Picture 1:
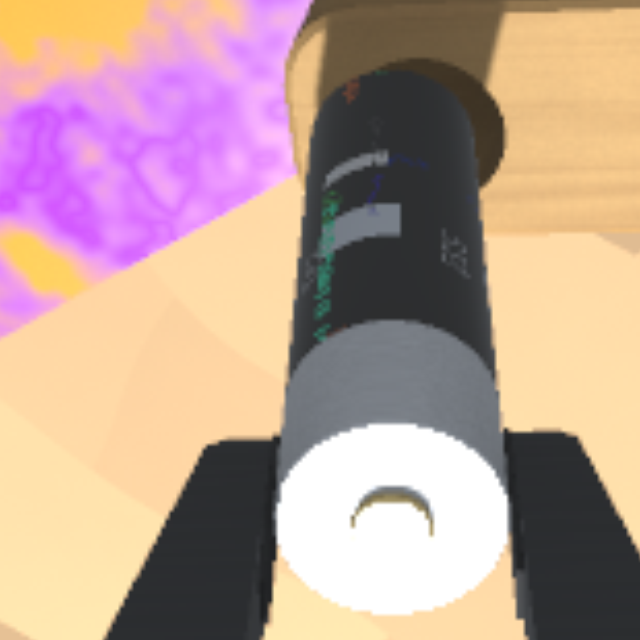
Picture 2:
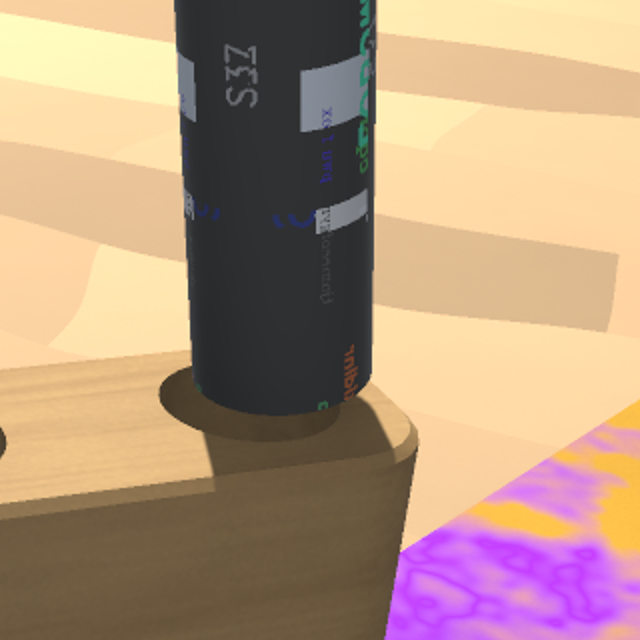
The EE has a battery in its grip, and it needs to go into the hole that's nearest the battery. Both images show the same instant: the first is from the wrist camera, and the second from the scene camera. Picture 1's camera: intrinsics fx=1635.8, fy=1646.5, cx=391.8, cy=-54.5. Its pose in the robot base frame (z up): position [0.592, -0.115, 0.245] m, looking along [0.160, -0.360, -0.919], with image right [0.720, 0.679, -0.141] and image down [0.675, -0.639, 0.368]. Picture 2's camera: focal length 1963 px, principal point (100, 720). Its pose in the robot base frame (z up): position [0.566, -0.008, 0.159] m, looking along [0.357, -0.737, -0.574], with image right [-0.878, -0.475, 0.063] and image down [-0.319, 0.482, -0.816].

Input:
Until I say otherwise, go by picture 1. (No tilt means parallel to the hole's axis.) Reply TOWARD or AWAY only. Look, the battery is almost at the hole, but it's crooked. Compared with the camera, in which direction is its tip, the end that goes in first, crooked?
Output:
AWAY
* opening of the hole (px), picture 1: (423, 133)
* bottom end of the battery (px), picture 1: (392, 142)
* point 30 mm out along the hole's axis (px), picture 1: (390, 260)
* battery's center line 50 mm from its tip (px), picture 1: (391, 383)
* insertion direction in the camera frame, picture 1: [0.14, -0.37, 0.92]
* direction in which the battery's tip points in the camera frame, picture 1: [0.00, -0.37, 0.93]
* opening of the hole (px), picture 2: (249, 399)
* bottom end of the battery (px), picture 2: (281, 374)
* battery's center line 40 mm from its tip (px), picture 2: (275, 32)
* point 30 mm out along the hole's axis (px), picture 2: (278, 149)
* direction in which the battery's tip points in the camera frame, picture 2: [0.07, 0.79, 0.61]
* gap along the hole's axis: 3 mm
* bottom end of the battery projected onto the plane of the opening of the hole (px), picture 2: (278, 398)
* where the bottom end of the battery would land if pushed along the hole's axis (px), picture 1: (395, 130)
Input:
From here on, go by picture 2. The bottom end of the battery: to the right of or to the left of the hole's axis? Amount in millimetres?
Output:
right, 3 mm
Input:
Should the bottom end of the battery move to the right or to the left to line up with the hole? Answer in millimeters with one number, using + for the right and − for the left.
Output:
-3
